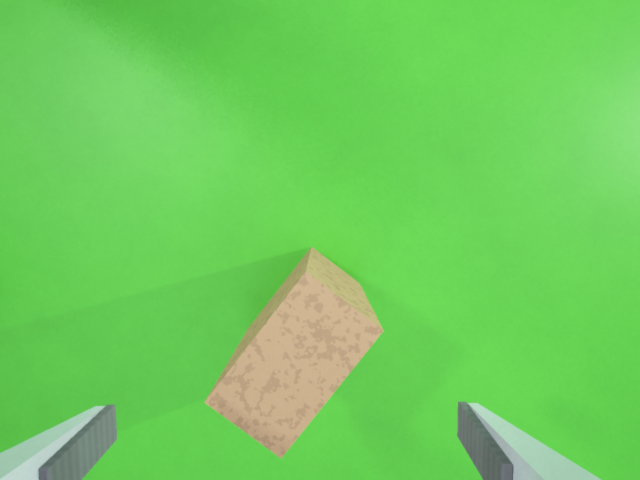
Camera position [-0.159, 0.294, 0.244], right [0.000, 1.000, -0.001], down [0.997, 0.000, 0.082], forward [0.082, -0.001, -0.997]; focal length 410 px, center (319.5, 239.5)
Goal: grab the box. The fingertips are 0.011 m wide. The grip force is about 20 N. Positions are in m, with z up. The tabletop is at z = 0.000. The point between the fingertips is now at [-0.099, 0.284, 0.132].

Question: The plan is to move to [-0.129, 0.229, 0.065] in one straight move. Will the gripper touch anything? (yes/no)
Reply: yes

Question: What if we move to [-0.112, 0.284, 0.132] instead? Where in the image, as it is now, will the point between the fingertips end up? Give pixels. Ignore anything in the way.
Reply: [286, 373]

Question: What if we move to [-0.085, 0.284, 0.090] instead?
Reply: [295, 396]

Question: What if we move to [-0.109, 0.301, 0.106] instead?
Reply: [339, 352]

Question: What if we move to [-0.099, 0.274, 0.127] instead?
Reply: [253, 411]
